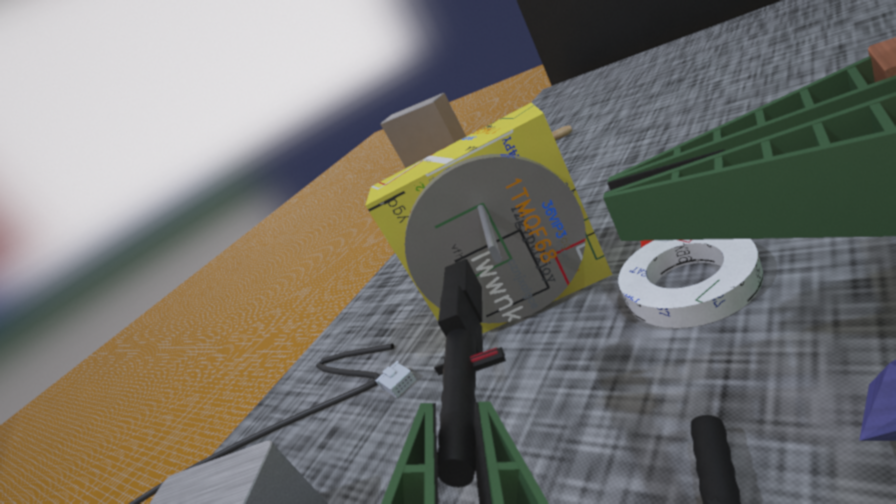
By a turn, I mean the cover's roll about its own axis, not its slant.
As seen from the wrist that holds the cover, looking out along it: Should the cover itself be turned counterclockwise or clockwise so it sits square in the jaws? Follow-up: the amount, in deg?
26.4° clockwise
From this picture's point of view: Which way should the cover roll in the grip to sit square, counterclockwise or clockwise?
Clockwise
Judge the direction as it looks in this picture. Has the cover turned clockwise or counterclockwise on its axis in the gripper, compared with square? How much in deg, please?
26.4° counterclockwise
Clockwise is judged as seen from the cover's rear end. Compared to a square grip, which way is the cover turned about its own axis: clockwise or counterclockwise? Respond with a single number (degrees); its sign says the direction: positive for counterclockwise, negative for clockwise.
+26.4
